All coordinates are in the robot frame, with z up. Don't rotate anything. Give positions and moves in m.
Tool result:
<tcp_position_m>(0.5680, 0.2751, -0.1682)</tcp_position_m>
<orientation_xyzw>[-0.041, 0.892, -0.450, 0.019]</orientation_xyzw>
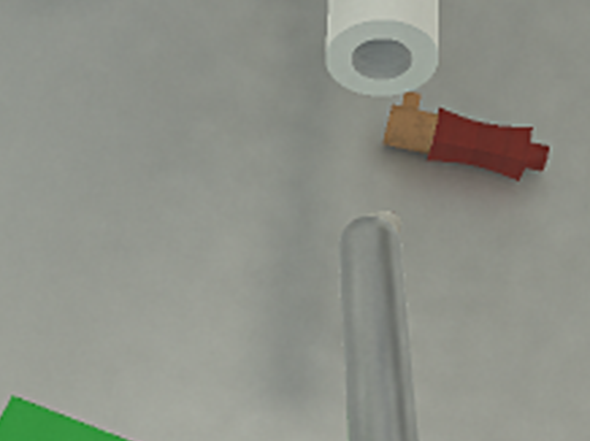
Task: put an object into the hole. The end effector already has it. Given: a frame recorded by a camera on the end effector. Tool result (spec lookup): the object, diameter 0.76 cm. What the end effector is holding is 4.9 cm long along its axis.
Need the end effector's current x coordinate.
0.5680 m

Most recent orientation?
[-0.041, 0.892, -0.450, 0.019]
